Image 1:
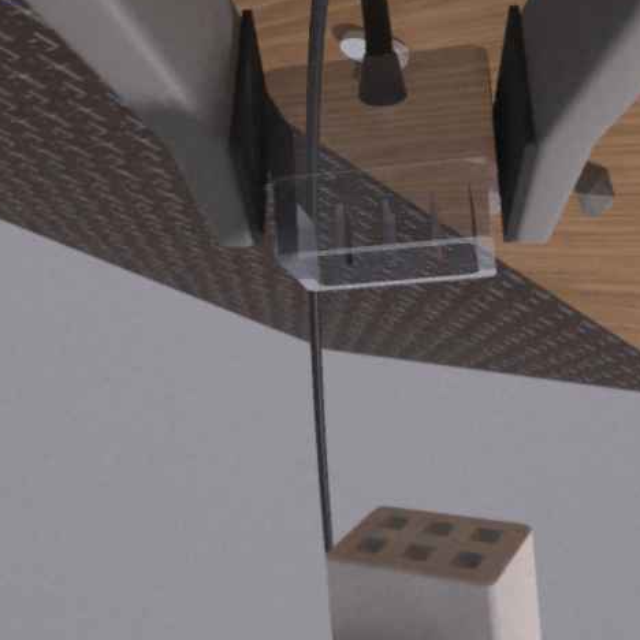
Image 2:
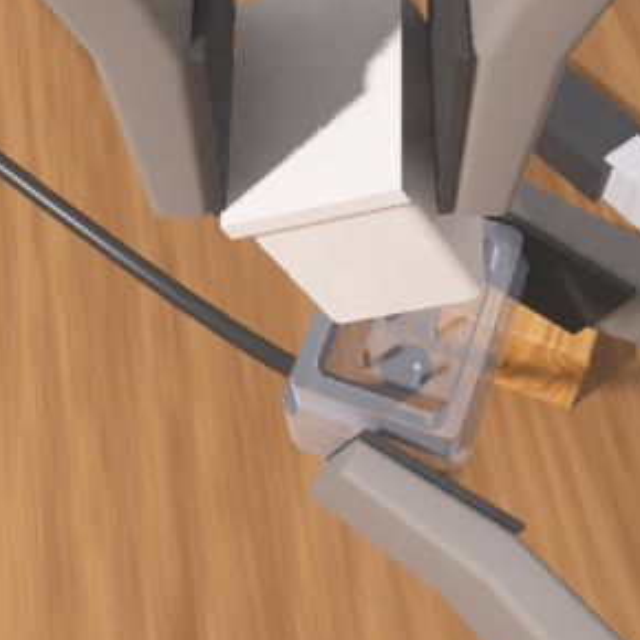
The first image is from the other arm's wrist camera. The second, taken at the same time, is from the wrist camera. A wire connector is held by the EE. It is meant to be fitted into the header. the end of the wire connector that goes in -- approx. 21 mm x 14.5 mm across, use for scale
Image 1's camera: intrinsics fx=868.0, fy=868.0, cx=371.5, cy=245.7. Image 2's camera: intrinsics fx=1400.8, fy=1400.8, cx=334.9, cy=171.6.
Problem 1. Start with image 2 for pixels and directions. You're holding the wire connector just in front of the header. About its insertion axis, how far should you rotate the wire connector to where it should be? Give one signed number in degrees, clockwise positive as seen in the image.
+20.4°

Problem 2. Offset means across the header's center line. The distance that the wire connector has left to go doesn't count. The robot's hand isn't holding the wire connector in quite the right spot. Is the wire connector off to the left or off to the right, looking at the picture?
It's off to the left.

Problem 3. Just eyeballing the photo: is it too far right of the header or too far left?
It's too far left.

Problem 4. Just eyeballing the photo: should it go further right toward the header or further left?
It should go further right.

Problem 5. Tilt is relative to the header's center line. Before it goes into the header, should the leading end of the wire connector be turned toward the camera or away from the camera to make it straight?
away

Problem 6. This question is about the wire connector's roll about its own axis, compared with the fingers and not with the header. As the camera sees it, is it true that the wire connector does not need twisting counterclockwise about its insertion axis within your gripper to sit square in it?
No

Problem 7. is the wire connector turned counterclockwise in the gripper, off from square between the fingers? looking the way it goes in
no

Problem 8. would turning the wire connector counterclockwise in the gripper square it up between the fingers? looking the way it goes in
yes

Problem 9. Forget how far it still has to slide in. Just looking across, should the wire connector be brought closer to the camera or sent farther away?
farther away

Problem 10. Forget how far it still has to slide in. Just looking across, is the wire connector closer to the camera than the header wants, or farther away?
closer

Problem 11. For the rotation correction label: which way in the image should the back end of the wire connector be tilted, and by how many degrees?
Right, 23.0°

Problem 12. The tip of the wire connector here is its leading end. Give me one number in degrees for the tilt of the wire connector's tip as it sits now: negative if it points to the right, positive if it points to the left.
-23.0°
